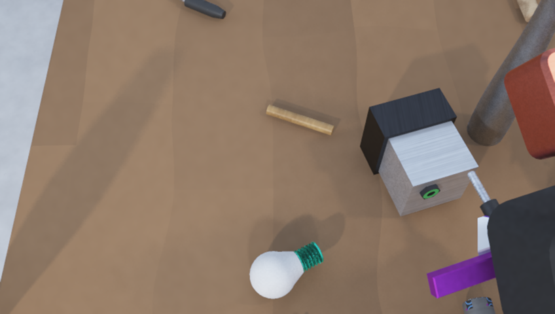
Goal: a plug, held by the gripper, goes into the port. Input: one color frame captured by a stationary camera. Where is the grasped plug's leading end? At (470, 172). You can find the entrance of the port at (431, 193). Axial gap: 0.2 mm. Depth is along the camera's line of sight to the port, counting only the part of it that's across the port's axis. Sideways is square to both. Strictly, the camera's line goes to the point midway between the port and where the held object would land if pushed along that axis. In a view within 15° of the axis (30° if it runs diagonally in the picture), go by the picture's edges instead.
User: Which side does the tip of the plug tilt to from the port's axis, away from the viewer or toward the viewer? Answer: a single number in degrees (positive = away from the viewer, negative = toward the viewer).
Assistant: -2

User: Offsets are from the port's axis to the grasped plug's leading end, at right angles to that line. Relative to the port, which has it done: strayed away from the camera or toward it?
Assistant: toward

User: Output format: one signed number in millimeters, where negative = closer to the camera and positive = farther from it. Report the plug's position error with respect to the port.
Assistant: -2.2

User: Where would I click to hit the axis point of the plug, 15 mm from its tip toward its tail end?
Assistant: (485, 198)

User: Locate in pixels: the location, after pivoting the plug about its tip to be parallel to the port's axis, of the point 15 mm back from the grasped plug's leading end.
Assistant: (485, 197)

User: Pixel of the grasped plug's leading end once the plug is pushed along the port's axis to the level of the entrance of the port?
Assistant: (470, 172)
